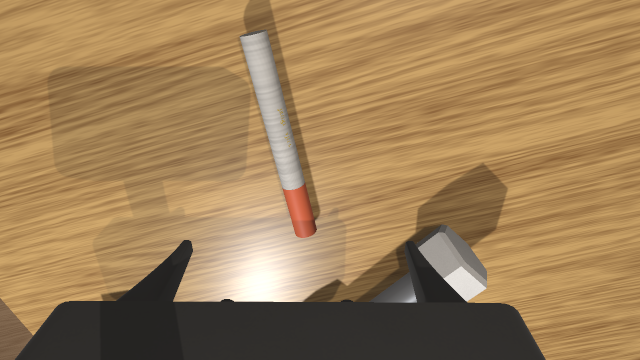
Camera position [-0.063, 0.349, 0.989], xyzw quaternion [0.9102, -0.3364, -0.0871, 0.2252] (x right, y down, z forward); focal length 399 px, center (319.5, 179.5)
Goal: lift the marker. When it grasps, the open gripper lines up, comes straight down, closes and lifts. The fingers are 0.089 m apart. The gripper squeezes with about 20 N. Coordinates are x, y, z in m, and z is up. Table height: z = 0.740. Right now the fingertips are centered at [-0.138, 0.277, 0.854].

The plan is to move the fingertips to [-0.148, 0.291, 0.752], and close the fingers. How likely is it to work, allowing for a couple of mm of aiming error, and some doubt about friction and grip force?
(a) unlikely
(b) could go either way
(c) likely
b
